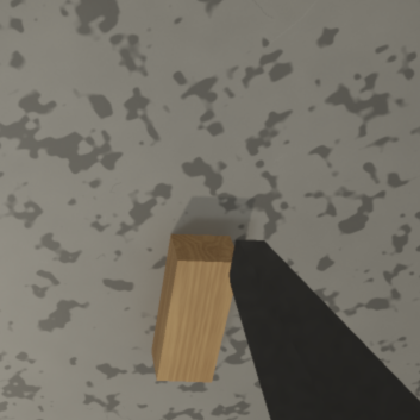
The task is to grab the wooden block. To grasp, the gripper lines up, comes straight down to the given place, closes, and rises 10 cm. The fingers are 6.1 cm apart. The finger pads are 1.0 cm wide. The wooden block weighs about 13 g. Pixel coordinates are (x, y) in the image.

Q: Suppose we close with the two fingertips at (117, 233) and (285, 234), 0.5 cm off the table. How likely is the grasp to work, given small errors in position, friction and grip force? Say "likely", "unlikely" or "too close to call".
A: too close to call
